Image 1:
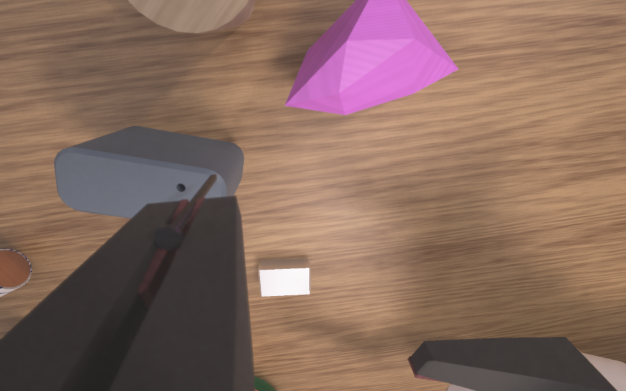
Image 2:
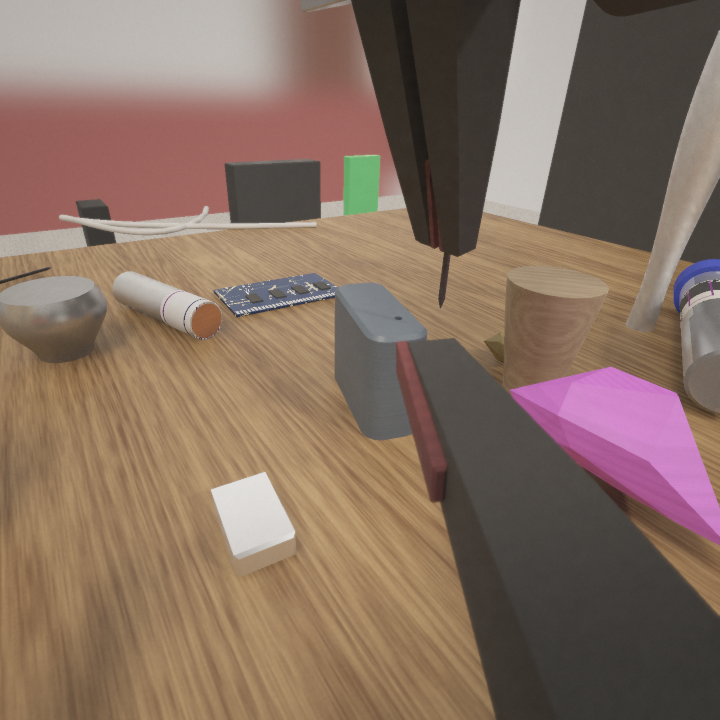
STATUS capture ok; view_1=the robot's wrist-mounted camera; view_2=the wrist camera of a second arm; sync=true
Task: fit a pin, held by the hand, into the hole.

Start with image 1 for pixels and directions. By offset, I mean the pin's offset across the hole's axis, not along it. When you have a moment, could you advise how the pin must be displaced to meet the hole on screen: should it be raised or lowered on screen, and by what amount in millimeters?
Lowered, 6 mm

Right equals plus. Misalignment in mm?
12 mm

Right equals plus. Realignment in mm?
-12 mm
